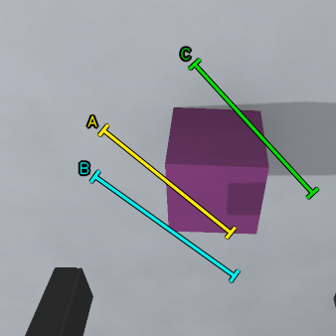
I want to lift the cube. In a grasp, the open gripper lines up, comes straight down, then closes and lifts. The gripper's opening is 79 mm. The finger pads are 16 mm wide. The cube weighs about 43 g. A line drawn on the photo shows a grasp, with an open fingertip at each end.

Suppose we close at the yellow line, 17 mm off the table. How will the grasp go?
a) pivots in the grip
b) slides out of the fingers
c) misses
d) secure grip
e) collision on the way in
b
